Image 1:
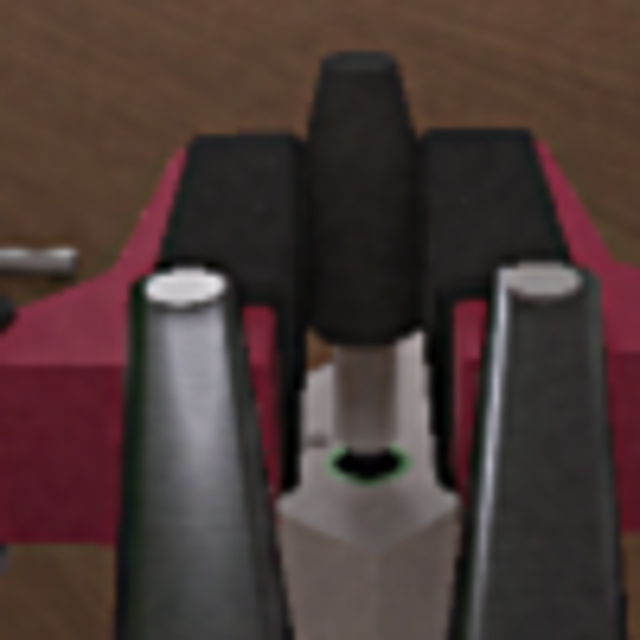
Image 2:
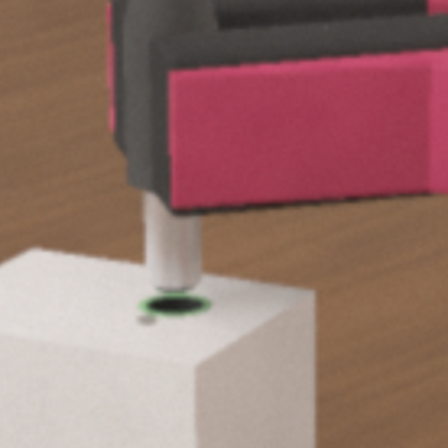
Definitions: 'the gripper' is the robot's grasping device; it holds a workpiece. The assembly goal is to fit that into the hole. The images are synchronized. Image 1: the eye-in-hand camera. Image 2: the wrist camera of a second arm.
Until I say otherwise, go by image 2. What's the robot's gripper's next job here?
It's lined up and straight, so push it straight in.
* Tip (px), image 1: (366, 443)
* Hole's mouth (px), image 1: (368, 462)
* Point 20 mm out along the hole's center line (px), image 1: (363, 244)
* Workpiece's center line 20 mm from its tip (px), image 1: (362, 221)
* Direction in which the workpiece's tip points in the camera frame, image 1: [0.03, 0.95, 0.32]
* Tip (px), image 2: (174, 287)
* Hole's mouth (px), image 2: (175, 305)
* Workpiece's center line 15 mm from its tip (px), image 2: (171, 140)
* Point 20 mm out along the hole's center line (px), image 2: (171, 108)
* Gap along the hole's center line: 1.9 mm
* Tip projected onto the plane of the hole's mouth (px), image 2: (174, 305)
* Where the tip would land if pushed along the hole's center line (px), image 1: (367, 462)
